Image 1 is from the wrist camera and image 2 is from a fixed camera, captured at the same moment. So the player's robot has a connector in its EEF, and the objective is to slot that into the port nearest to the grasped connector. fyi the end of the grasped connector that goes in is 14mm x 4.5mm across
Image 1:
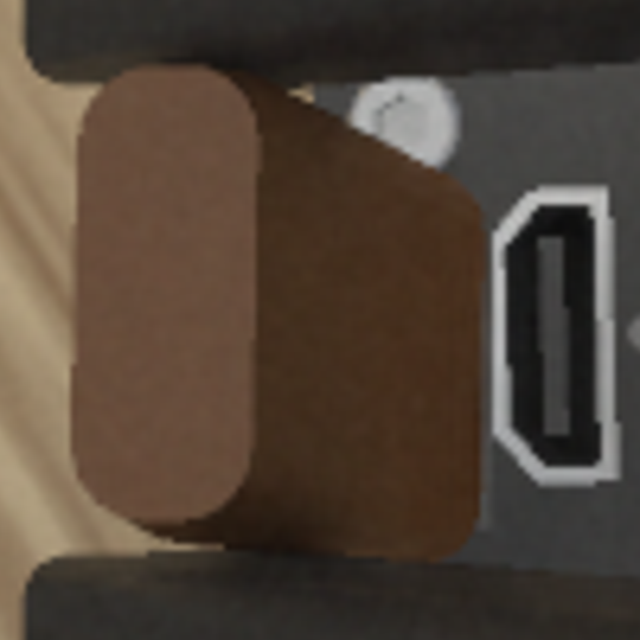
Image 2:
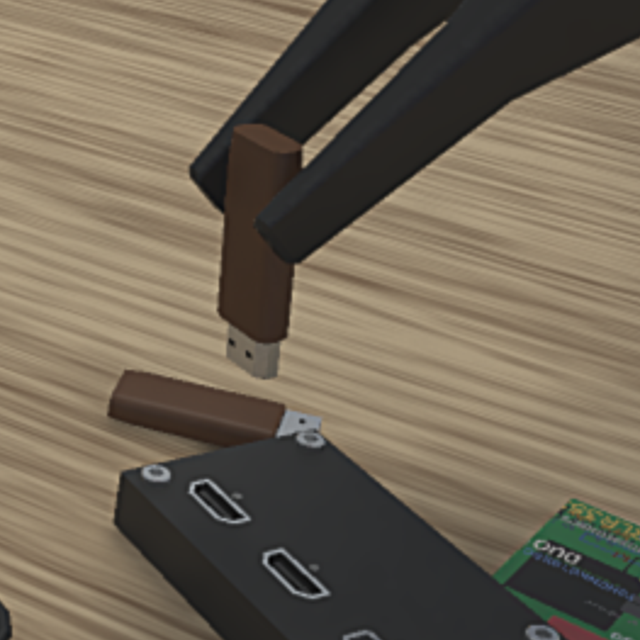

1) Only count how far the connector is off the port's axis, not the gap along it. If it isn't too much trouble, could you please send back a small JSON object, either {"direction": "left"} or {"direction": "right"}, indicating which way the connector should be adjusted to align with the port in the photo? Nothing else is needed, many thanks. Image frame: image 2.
{"direction": "left"}
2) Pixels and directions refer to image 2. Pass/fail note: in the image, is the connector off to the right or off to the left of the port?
Off to the right
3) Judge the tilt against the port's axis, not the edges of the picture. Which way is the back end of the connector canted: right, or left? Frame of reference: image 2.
It's canted left.
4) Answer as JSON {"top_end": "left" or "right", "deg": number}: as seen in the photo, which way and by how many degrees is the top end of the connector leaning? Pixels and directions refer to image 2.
{"top_end": "left", "deg": 5}
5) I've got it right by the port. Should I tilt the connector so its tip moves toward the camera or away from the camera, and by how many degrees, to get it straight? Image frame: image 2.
Tip away from the camera, 2°
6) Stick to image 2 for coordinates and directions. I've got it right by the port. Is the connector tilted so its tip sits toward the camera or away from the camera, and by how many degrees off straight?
Tip toward the camera, 2°
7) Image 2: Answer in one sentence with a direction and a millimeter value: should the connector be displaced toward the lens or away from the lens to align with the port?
It should be displaced 1.6 mm away from the lens.
